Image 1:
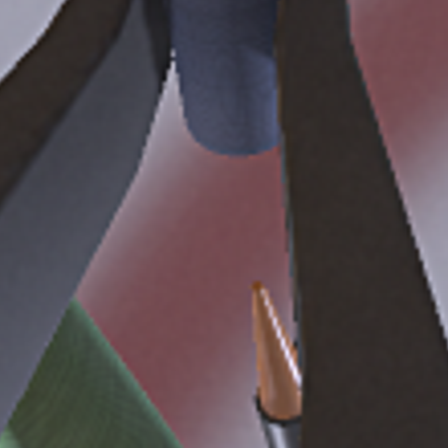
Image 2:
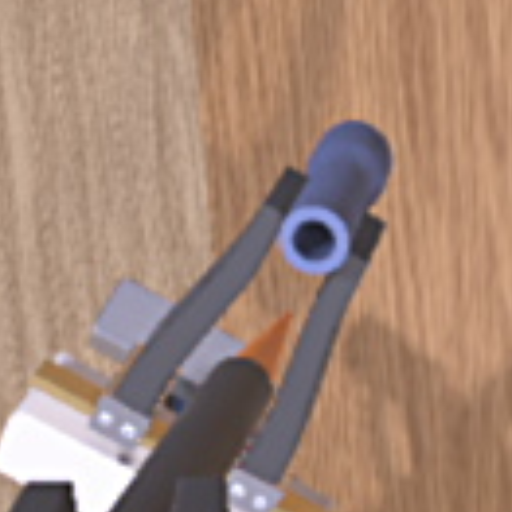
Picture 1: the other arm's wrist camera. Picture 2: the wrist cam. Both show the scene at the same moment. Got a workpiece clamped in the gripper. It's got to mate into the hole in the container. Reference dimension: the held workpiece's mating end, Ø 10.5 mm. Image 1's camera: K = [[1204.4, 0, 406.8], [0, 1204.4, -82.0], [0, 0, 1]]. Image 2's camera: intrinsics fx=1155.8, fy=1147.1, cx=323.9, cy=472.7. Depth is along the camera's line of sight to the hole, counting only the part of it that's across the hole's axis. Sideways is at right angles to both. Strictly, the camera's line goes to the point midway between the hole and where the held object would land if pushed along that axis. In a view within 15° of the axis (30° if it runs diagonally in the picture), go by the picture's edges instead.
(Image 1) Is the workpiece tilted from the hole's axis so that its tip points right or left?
left
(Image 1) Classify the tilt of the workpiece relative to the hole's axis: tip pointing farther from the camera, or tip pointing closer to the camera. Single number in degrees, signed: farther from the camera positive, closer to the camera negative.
-1
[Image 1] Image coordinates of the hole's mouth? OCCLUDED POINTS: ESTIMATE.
[244, 109]
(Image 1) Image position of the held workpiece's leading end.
[257, 286]
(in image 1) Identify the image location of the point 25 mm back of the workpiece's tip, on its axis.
[275, 355]
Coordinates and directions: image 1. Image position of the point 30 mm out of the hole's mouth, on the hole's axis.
[260, 228]
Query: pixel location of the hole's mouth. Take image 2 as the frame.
[313, 241]
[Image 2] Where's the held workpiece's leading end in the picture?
[287, 315]
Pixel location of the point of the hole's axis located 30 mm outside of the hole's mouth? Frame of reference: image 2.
[292, 283]
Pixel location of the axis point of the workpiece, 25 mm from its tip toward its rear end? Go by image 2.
[260, 356]
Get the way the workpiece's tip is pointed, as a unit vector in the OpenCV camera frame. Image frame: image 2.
[0.19, -0.45, 0.87]
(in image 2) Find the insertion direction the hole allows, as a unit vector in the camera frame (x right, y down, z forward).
[0.15, -0.50, 0.85]
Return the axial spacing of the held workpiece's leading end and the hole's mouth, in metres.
0.0484
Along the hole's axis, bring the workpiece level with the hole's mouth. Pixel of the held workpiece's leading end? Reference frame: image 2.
[322, 242]
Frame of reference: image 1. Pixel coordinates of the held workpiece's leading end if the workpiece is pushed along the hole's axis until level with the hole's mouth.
[231, 104]
